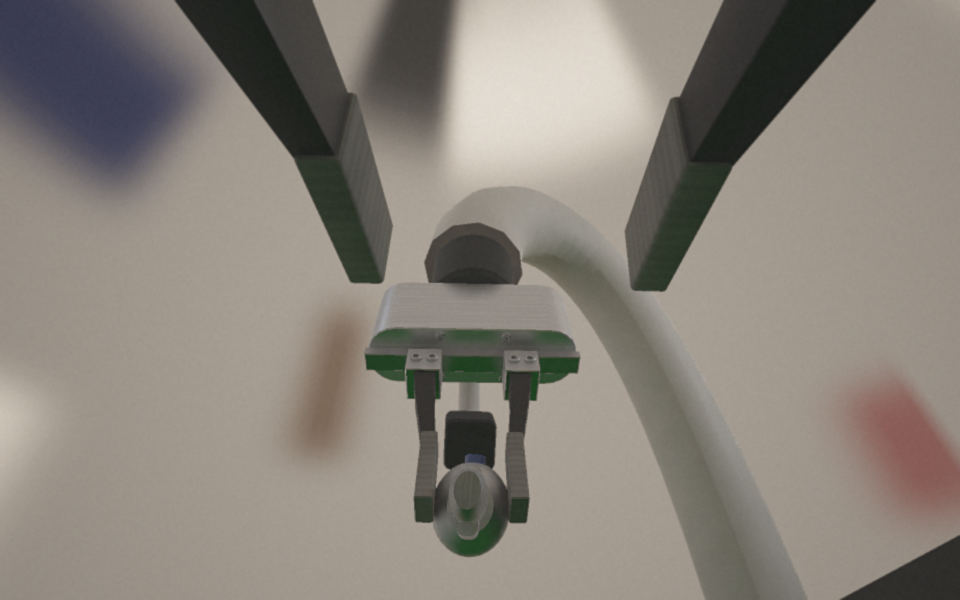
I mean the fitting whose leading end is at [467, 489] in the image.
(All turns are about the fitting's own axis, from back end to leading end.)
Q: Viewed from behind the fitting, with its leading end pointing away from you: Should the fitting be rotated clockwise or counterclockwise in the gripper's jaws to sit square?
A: clockwise

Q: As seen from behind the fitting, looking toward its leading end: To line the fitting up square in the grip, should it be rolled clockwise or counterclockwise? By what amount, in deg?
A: clockwise, 4 degrees

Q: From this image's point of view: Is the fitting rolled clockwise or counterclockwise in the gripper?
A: clockwise

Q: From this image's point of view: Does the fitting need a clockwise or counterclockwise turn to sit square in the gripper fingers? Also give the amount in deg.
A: counterclockwise, 4 degrees
